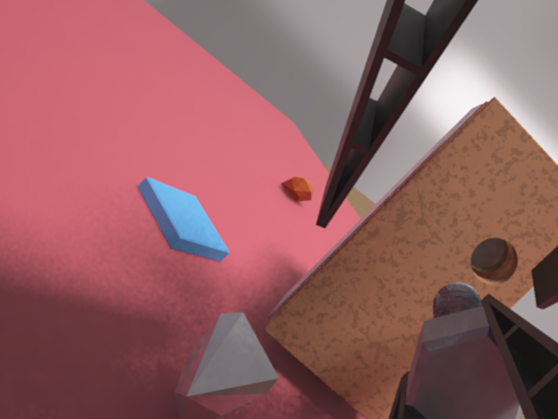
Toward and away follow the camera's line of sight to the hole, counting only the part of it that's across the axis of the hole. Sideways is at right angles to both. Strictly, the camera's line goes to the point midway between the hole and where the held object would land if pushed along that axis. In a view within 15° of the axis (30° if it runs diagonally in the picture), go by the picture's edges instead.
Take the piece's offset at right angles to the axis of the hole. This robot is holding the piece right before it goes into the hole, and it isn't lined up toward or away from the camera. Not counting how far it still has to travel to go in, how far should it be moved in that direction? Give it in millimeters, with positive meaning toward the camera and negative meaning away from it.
+3.2 mm
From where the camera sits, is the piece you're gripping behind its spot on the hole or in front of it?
Behind
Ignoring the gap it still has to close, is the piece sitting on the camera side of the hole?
No
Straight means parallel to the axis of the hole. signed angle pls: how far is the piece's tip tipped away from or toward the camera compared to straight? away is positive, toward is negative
+2°
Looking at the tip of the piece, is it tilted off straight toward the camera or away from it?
Away
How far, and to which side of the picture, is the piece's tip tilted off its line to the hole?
2° to the right
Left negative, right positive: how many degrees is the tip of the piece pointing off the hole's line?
2°
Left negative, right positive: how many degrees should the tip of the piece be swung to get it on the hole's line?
-2°
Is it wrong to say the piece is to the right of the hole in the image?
Yes
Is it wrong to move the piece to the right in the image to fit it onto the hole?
No
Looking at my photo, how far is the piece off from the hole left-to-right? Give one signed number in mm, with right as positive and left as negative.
-17.9 mm
